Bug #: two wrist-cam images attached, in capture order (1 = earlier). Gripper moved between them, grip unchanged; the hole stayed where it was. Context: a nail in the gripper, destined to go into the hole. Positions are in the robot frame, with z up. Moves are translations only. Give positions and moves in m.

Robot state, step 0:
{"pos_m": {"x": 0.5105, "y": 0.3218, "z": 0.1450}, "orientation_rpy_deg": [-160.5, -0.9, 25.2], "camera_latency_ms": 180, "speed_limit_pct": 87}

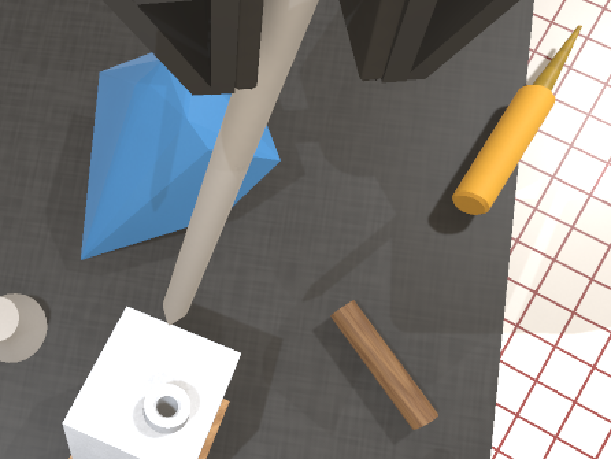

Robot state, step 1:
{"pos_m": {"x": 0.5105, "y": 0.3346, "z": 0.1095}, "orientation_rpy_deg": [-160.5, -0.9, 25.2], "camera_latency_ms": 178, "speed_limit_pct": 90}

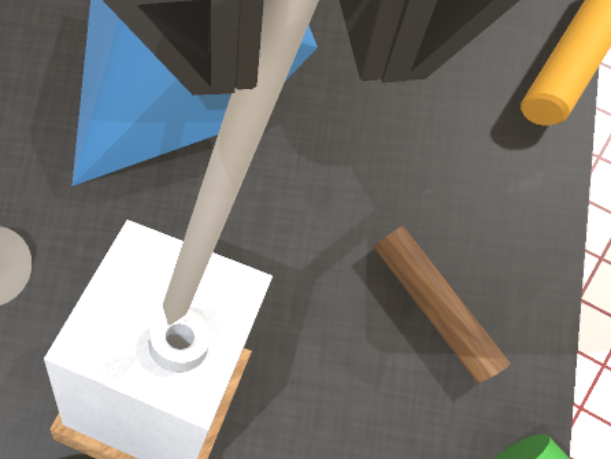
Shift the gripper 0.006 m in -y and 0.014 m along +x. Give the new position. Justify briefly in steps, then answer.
Now at {"x": 0.5105, "y": 0.3346, "z": 0.1095}
Move by {"x": 0.0140, "y": -0.0060, "z": 0.0000}
x: 0.5105 + 0.0140 = 0.5245
y: 0.3346 - 0.0060 = 0.3286
z: 0.1095 + 0.0000 = 0.1095
=> {"x": 0.5245, "y": 0.3286, "z": 0.1095}

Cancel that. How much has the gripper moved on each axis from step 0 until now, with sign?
{"x": 0.0000, "y": 0.0128, "z": -0.0355}
